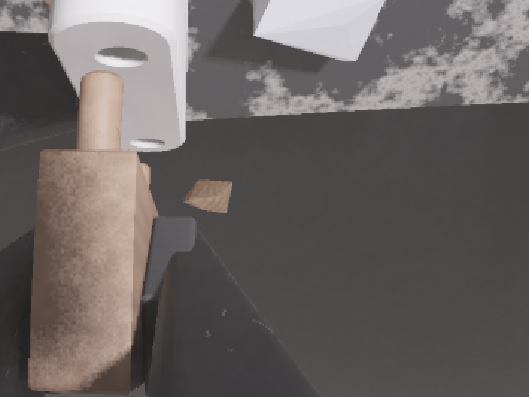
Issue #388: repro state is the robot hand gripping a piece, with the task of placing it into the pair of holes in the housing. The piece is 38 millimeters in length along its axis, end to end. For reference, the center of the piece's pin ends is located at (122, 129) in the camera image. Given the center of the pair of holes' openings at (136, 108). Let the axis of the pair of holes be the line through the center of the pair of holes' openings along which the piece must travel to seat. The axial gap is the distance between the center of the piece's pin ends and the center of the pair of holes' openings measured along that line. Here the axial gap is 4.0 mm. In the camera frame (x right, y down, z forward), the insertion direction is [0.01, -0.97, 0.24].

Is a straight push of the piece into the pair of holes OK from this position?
Not yet. Move the piece 2.2 mm right and 1.7 mm away from the camera. Then slide it straight in.

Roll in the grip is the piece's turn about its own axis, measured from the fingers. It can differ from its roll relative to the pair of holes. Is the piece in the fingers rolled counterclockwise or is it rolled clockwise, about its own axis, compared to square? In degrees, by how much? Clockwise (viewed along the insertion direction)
0°
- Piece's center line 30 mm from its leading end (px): (114, 323)
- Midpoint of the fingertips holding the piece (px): (118, 262)
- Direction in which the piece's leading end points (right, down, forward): [0.01, -0.96, 0.27]
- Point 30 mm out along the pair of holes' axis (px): (131, 297)
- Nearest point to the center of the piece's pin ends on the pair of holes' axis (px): (136, 132)
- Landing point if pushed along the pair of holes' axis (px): (123, 104)
